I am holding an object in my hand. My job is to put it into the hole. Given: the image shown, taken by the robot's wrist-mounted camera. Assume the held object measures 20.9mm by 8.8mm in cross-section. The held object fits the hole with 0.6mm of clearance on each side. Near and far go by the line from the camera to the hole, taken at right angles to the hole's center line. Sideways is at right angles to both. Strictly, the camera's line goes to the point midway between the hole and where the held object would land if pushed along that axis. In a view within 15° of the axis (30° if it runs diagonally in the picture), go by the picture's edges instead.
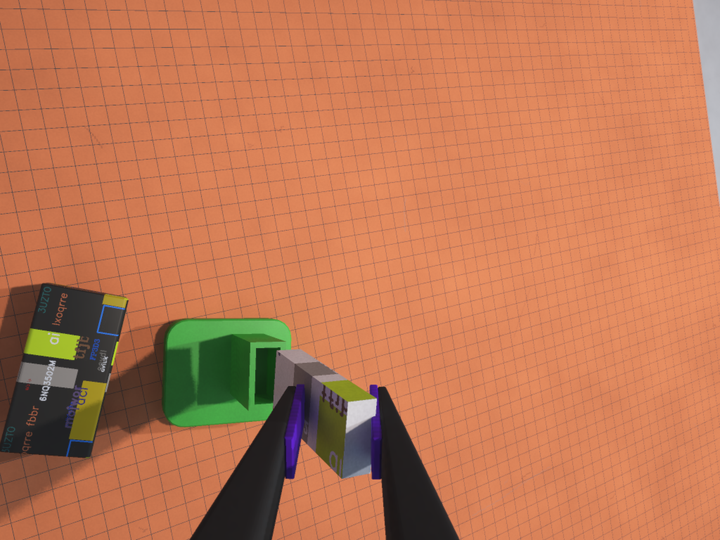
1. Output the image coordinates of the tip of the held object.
(286, 379)
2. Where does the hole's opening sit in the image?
(267, 375)
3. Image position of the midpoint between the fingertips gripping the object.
(337, 401)
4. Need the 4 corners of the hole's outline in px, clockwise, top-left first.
(256, 348), (280, 347), (279, 402), (254, 404)
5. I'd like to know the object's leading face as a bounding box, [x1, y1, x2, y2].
[272, 349, 300, 409]
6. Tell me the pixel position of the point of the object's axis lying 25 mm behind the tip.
(317, 404)
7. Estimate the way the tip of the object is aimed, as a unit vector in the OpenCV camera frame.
[-0.49, -0.13, 0.86]
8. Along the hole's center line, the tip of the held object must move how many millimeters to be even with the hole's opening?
31.1 mm
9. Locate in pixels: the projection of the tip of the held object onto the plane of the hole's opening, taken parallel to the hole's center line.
(263, 366)
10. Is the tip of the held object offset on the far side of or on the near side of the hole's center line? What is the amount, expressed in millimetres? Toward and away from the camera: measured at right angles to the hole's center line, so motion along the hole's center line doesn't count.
Near side, 3.6 mm
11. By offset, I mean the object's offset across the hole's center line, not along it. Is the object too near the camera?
Yes
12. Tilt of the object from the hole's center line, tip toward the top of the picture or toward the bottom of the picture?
Up
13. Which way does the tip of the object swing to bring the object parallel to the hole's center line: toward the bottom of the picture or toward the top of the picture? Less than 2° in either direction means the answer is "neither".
Down
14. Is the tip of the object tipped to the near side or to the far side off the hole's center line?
Near side
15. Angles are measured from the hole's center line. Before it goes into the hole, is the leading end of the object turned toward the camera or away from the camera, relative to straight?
toward
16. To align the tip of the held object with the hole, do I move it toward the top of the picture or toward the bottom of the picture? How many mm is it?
Down, 2.3 mm
